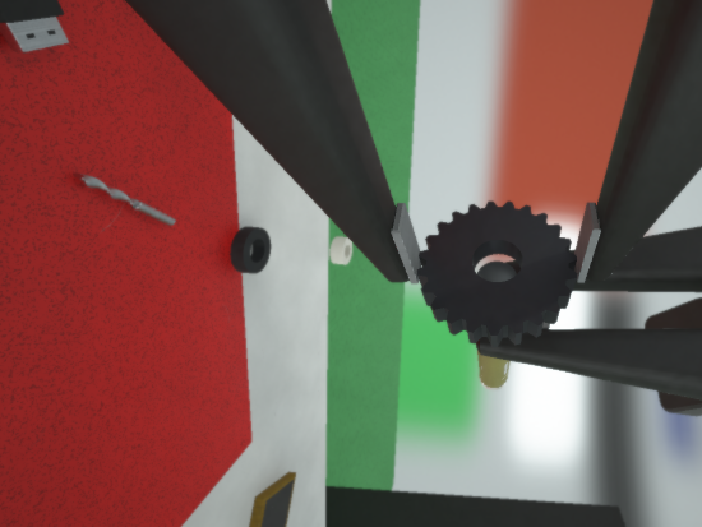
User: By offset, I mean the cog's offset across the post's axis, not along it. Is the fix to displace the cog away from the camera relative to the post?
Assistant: No

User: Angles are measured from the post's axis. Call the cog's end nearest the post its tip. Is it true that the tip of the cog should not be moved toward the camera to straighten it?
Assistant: Yes

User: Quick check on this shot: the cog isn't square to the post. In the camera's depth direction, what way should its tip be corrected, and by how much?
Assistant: Away from the camera, 4°

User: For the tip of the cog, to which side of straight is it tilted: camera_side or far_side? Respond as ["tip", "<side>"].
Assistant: ["tip", "camera_side"]

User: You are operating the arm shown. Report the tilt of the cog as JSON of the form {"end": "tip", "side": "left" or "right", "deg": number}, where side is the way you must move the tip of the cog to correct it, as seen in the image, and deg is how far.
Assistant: {"end": "tip", "side": "left", "deg": 2}

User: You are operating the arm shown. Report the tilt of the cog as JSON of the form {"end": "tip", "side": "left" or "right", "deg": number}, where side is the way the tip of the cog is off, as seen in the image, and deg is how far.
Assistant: {"end": "tip", "side": "right", "deg": 2}
